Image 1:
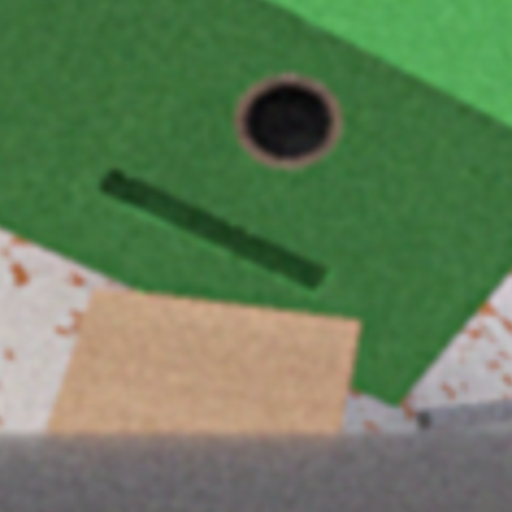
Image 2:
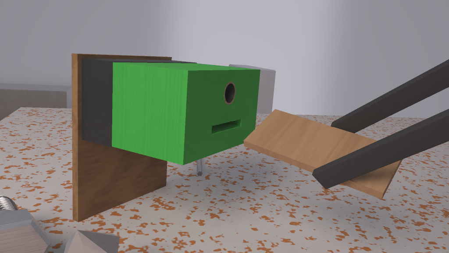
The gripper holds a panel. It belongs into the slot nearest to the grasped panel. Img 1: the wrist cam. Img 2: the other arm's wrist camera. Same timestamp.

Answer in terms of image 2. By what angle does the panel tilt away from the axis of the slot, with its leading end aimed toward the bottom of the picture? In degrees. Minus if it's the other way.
-8

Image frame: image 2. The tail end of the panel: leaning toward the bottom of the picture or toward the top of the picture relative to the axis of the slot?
down

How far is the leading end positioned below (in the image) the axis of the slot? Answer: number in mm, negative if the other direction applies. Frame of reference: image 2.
-3.3

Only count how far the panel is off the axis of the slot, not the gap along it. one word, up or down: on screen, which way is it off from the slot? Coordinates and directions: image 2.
up

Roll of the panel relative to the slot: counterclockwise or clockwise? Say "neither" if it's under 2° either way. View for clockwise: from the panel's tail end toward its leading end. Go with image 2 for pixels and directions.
counterclockwise

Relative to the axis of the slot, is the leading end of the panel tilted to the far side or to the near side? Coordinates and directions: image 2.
far side

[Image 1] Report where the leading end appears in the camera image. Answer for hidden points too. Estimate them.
(223,316)

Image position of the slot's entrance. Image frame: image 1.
(215,232)

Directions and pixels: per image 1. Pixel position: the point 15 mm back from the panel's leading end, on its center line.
(204,393)

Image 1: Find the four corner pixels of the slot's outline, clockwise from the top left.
(110,167), (331,272), (314,294), (96,192)

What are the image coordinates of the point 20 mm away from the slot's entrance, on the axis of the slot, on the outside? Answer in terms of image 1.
(207,316)

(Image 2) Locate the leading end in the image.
(260,126)

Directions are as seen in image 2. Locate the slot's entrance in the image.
(227,126)

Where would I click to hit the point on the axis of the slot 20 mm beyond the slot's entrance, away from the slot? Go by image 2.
(255,131)

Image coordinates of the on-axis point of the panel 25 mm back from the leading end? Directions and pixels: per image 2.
(296,139)

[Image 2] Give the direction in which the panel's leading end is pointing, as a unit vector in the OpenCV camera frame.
[-0.80, -0.29, 0.52]

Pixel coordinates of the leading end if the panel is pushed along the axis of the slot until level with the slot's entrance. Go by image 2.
(228,121)

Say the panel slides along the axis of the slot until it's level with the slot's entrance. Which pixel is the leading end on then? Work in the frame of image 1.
(231,220)

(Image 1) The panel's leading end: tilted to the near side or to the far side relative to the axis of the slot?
near side

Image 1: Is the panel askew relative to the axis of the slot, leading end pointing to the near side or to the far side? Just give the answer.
near side

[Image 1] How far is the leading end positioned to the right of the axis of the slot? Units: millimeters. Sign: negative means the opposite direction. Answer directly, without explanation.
2.3

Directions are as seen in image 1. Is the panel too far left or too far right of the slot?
right
